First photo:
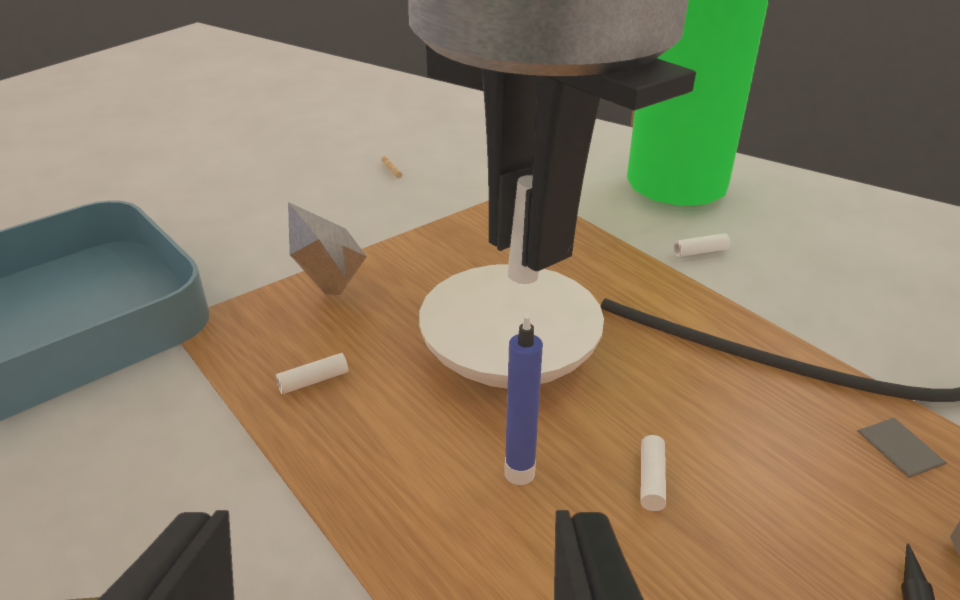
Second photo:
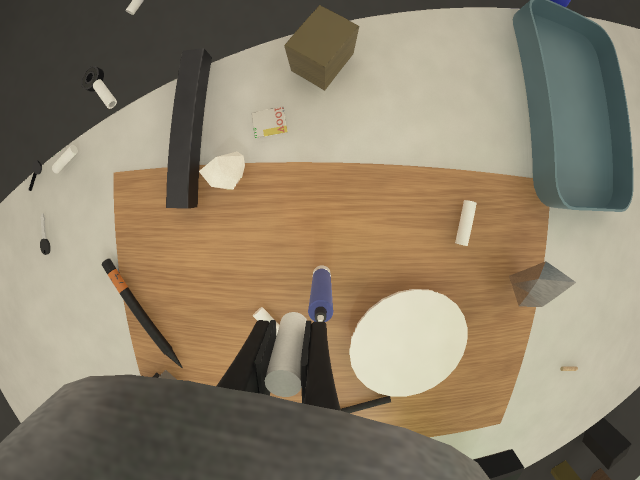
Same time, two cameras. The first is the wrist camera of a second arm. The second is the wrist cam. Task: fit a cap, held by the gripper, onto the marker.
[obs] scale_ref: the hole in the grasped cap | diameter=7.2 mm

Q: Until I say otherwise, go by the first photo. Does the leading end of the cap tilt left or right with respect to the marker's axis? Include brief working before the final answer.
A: Leading end at (522, 276)
10 mm back along its center line: (525, 251)
If it were straight, that would be at (523, 252)
The difference has a component of 2.1 px right
At about 2.92 px/mm, that's 2.1 / 2.92 = 0.7 mm
Its tail end leans asin(0.7 / 10) = 4° that way, so its leading end points left
Answer: Left
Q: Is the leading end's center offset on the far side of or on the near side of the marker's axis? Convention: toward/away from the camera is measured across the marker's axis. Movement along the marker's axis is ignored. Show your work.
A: The first photo: leading end at (522, 276), marker at (527, 317)
The second photo: leading end at (294, 323), marker at (320, 321)
Let g be the gap along the axis, d the offset away from the first photo's camera, and s the offset to the right in the first photo
s ≈ -2.3 mm
In the first photo it looks 14.2 mm out along the axis: 0.8 g + 0.6 d = 14.2
In the second photo it looks -10.2 mm across the axis (right is positive): 0.75 d - 0.67 s = -10.2
Solving: g = 29.5 mm, d = -15.7 mm
Answer: Near side
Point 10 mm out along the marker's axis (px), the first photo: (528, 296)
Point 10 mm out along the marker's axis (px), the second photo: (320, 330)
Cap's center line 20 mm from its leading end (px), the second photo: (288, 353)
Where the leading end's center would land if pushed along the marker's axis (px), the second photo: (300, 298)
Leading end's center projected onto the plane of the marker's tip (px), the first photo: (519, 342)
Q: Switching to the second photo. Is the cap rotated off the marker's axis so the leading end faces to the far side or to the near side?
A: Near side
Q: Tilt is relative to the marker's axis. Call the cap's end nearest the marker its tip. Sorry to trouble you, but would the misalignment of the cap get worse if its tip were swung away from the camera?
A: No
